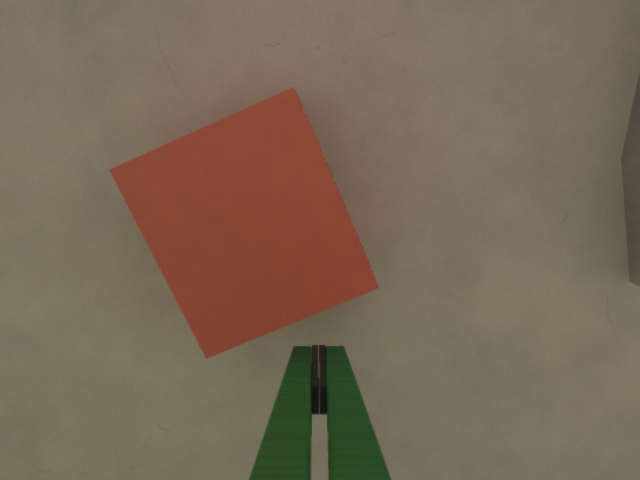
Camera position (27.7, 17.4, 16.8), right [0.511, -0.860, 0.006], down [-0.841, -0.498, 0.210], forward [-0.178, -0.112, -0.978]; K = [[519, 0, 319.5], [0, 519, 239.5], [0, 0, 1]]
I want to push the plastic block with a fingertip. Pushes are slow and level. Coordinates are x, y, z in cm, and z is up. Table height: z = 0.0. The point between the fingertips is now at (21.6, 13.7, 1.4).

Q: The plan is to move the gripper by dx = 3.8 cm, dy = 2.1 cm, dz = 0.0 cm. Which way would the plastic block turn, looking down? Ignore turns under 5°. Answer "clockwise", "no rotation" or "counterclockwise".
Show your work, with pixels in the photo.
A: The push goes from (318, 357) to (322, 223).
In the photo, it goes mostly up.
The center of mass is at (254, 220).
The push's line passes right of the center of mass.
Pushing up, right of the center of mass, turns it counterclockwise.
Answer: counterclockwise

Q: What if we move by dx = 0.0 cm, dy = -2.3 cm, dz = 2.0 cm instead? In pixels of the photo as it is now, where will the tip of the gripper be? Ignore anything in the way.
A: (387, 424)

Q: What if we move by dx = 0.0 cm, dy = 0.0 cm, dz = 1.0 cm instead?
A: (319, 371)
